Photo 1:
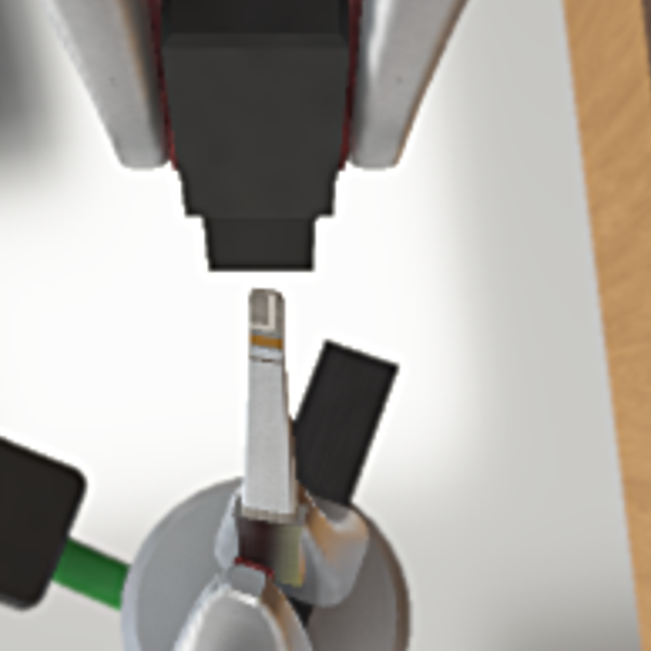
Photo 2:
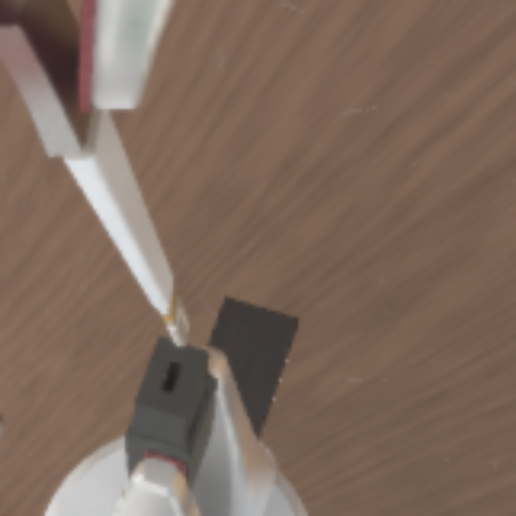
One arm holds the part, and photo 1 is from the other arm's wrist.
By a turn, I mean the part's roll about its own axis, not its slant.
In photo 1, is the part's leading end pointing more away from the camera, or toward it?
toward
